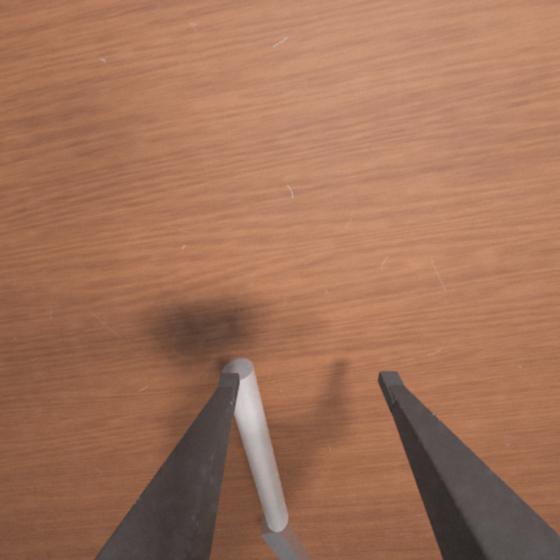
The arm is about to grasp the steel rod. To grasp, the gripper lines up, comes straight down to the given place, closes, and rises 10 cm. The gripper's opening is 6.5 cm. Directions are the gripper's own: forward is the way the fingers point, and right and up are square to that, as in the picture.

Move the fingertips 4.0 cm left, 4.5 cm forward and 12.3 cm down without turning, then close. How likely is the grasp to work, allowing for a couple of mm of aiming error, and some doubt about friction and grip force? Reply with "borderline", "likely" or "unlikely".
likely
